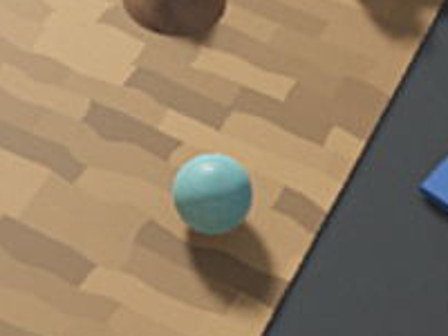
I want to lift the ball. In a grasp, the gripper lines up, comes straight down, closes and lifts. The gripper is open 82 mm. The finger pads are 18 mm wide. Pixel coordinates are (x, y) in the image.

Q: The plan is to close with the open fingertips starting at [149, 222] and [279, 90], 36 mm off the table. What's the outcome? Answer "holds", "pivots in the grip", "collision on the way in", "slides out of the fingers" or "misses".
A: misses
